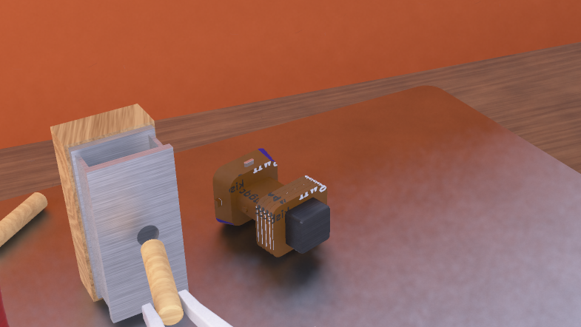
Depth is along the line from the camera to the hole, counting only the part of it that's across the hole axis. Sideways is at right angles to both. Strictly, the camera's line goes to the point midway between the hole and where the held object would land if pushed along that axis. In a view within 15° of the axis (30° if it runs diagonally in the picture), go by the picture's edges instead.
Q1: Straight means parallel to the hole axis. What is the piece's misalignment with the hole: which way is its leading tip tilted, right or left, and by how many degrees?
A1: Right, 13 degrees
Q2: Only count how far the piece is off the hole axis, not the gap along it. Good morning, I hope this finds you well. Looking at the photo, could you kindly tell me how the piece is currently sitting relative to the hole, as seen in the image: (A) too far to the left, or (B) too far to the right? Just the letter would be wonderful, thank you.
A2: A
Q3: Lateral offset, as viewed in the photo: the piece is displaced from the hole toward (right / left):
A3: Left
